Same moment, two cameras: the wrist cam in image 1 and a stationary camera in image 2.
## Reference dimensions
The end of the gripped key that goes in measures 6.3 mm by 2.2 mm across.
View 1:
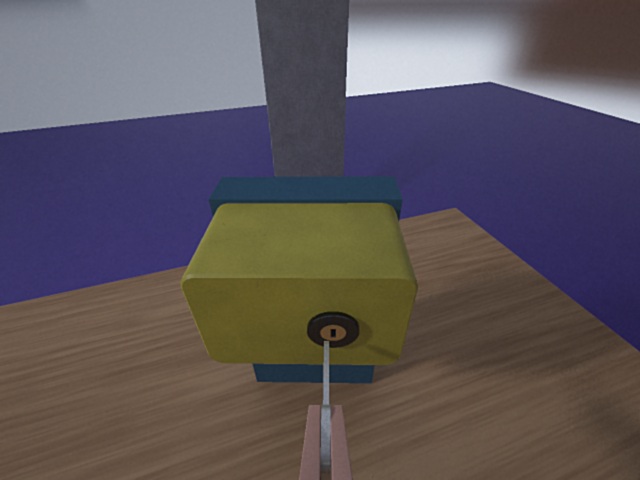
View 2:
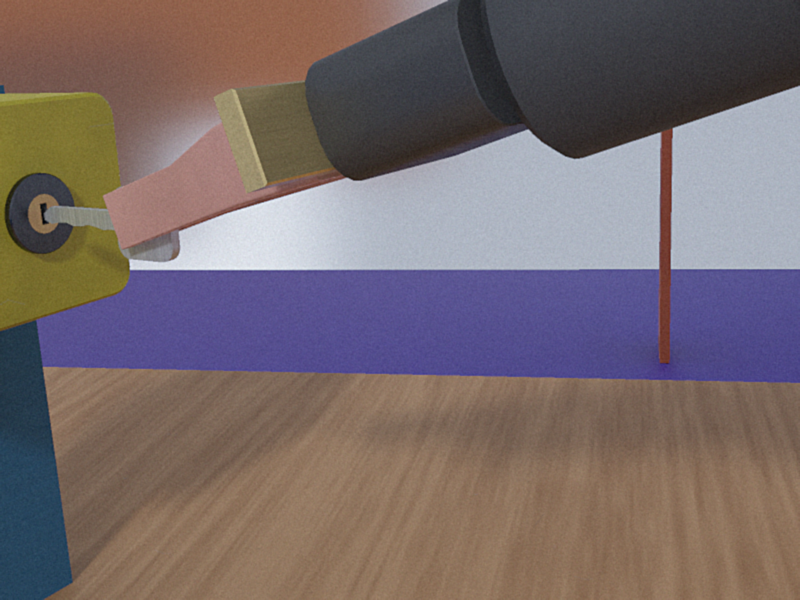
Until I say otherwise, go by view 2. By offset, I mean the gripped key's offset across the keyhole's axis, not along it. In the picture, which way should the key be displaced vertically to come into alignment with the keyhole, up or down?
Up
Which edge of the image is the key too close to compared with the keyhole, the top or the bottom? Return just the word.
bottom
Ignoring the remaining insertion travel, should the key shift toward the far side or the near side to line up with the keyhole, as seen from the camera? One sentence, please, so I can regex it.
It should shift toward the far side.
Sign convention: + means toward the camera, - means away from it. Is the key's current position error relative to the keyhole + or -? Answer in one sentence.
The error is +.
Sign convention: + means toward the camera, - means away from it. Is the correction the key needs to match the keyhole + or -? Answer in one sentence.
The correction is -.
